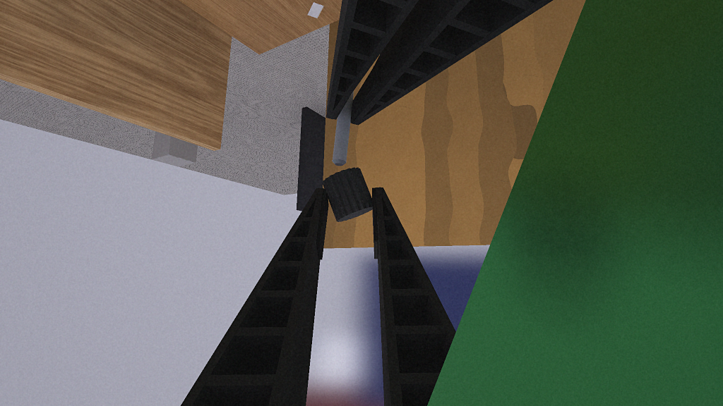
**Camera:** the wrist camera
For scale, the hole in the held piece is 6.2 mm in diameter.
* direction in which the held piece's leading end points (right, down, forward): [-0.36, -0.92, 0.15]
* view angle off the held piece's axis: 76 degrees
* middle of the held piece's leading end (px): (341, 176)
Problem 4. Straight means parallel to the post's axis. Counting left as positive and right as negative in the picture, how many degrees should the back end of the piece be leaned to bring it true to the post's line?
26°
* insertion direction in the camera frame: [0.09, -0.96, 0.25]
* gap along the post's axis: 5 mm
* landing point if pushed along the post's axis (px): (342, 164)
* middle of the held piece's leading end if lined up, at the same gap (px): (337, 175)
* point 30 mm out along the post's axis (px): (330, 235)
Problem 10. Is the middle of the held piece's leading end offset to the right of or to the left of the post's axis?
right
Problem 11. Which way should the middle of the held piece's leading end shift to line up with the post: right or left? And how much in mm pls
left, 2 mm
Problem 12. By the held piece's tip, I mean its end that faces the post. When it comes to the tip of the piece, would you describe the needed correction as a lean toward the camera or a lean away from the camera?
Away
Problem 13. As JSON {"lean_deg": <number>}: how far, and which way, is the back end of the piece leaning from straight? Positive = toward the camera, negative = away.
{"lean_deg": -3}
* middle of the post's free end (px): (338, 164)
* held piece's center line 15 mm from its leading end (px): (354, 209)
